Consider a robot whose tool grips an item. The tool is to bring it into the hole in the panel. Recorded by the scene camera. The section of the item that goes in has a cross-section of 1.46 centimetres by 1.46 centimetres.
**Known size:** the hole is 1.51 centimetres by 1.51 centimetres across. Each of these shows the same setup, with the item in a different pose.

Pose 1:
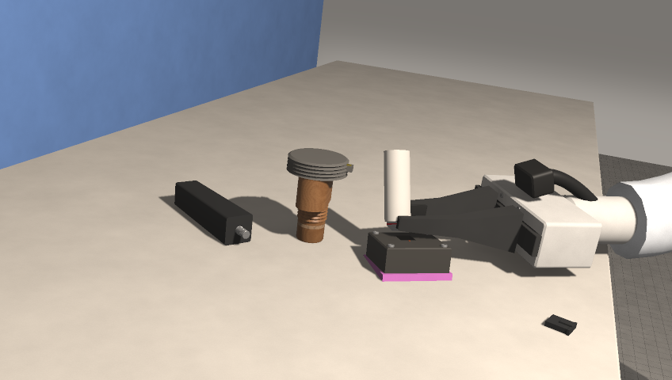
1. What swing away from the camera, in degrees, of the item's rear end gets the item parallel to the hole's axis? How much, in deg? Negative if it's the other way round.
-15
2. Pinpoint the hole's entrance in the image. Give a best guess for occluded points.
(405, 237)
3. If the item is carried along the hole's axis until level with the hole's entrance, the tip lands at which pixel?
(397, 235)
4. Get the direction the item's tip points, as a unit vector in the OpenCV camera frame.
[0.01, 1.00, -0.06]

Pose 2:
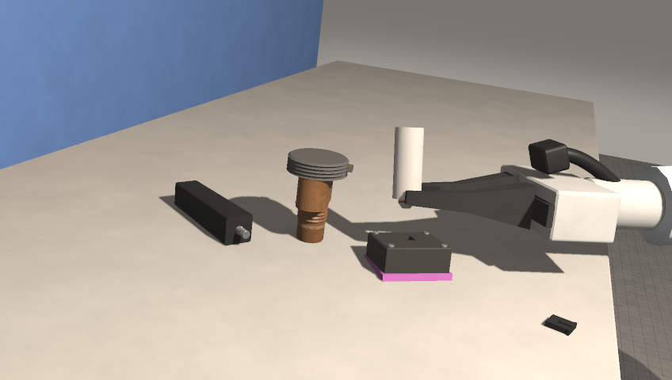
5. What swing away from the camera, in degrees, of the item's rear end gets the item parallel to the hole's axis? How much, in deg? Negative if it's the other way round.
-6
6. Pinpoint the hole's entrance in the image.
(405, 237)
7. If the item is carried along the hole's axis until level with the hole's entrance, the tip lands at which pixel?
(403, 235)
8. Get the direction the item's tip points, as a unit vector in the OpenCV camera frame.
[-0.03, 0.99, 0.10]

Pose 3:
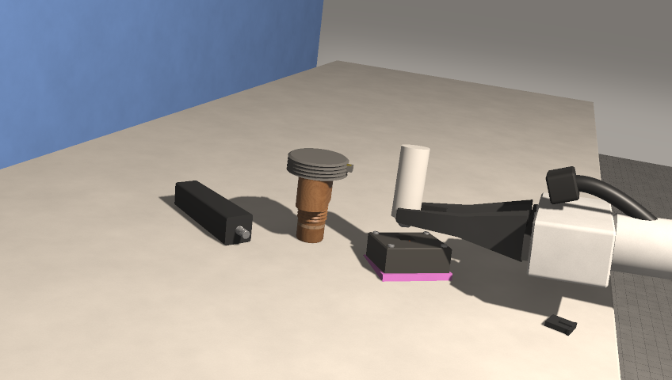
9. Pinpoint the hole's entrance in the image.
(405, 237)
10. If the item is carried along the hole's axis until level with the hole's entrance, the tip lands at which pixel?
(402, 237)
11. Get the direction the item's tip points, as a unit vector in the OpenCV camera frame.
[-0.12, 0.97, 0.21]

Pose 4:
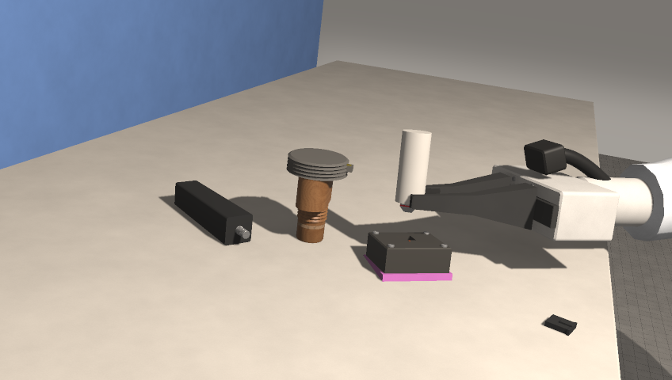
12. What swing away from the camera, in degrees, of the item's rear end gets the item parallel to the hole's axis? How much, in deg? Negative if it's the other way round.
0
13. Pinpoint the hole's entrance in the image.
(405, 237)
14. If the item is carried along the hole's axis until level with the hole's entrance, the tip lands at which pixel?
(405, 236)
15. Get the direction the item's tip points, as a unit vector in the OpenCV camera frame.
[-0.09, 0.97, 0.21]
